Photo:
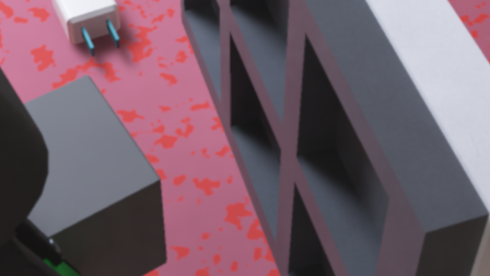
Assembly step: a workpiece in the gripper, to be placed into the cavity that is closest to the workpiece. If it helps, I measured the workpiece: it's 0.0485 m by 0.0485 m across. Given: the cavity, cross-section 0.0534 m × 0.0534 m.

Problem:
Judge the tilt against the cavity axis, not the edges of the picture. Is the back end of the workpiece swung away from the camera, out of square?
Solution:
No
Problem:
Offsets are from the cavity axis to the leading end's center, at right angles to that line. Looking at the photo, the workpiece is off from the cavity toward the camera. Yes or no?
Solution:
Yes
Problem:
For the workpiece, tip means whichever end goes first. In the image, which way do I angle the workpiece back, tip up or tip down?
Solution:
Tip down
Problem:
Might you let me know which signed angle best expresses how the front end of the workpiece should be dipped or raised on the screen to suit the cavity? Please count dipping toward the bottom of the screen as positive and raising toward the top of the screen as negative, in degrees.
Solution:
+12°
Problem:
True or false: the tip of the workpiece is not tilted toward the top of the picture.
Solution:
False
